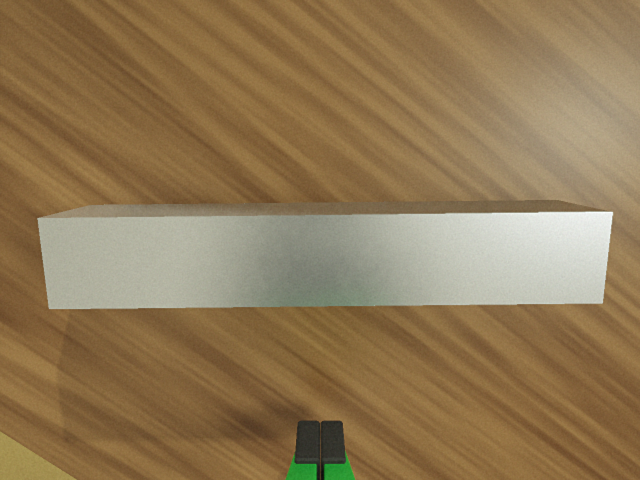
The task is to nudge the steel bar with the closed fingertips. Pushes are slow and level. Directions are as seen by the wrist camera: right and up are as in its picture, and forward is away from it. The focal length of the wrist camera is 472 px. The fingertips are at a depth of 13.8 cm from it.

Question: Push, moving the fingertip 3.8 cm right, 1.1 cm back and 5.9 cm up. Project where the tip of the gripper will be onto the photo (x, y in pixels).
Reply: (463, 232)

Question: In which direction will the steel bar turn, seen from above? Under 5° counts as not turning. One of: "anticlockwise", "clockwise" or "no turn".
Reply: anticlockwise

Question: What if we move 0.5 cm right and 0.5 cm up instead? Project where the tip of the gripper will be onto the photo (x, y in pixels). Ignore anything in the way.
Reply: (337, 417)

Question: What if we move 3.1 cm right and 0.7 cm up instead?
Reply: (425, 410)

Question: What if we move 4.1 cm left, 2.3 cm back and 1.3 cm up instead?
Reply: (151, 419)
